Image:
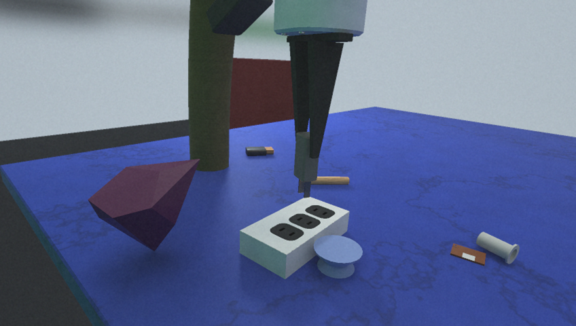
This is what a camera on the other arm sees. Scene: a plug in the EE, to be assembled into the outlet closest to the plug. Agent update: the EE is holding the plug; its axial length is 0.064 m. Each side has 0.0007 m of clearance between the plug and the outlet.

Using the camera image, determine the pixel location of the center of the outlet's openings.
(304, 220)
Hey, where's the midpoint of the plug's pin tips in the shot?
(303, 195)
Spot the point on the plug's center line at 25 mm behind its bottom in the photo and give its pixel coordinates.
(305, 172)
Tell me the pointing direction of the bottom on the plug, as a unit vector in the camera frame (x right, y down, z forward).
[-0.05, 0.95, 0.32]
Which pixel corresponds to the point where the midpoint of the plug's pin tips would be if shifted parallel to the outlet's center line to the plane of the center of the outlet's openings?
(301, 222)
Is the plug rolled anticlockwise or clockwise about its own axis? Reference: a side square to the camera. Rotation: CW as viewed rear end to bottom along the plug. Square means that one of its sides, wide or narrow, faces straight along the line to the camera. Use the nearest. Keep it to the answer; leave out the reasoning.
Anticlockwise
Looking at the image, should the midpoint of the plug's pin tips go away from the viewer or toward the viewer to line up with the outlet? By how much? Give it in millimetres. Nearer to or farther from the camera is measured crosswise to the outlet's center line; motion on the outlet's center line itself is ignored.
4 mm away
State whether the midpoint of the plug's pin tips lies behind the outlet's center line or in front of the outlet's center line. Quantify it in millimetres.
4 mm in front
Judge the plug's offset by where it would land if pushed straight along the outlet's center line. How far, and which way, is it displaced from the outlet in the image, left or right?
3 mm left
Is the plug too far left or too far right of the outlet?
left
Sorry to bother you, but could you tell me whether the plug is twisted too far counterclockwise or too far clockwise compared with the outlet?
Clockwise
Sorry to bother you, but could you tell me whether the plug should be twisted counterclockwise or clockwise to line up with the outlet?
Counterclockwise
